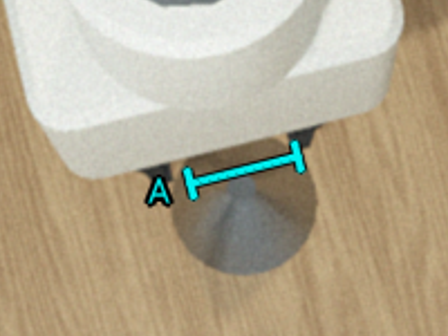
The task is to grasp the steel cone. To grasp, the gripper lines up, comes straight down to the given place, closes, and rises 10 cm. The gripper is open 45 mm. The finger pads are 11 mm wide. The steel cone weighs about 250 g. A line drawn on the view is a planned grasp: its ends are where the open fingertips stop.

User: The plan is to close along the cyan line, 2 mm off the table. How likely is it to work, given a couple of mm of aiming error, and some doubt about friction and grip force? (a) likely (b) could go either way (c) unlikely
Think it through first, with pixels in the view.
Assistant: Open fingertips: (190, 183) and (297, 156)
Way in: a finger hits the steel cone at (191, 191).
Answer: c
